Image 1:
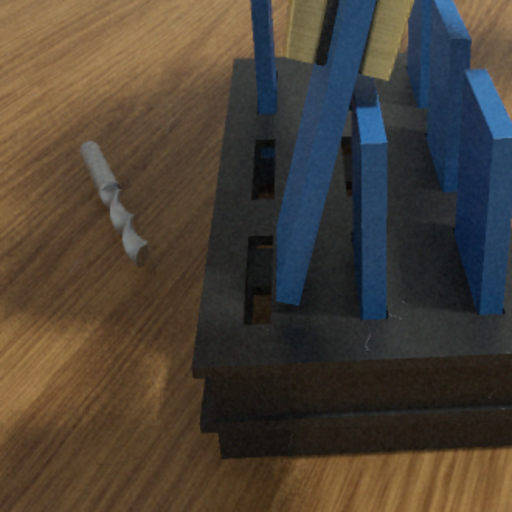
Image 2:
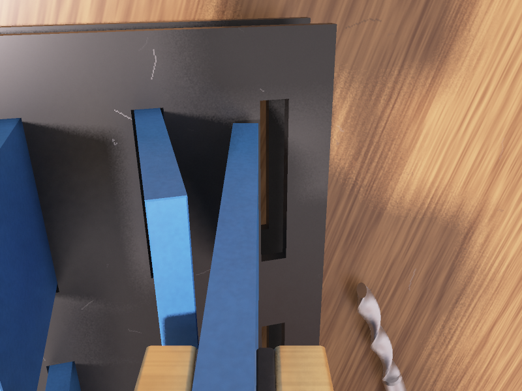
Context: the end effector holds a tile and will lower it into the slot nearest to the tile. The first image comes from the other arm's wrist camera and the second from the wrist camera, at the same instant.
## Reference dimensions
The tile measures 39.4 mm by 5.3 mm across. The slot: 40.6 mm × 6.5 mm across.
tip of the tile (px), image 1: (287, 263)
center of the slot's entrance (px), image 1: (258, 277)
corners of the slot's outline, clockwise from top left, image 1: (248, 236), (273, 235), (270, 324), (242, 325)
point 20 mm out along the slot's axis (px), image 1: (252, 204)
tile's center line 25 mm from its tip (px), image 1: (309, 170)
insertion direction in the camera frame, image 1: [0.02, 0.81, 0.58]
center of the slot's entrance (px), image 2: (274, 185)
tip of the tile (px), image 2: (246, 204)
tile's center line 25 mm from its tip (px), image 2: (243, 269)
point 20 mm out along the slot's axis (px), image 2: (302, 224)
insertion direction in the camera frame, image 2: [-0.26, -0.40, 0.88]
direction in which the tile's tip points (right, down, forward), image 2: [0.00, -0.46, 0.89]
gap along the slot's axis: 2 mm
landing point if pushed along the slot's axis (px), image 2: (245, 201)
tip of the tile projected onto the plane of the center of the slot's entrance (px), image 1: (287, 269)
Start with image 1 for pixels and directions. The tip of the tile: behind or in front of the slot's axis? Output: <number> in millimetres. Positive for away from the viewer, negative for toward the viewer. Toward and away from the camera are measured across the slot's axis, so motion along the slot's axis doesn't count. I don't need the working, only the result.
3
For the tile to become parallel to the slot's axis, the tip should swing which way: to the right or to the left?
right
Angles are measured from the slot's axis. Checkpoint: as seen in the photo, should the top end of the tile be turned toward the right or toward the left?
left
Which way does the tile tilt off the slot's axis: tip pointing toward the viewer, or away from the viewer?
toward
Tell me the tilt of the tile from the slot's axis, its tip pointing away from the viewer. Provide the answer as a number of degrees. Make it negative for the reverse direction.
-2
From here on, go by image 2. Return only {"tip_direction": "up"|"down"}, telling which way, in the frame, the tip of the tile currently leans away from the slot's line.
{"tip_direction": "up"}
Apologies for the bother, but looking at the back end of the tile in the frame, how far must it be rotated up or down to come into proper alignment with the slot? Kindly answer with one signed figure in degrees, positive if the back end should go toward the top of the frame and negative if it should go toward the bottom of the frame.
+3°
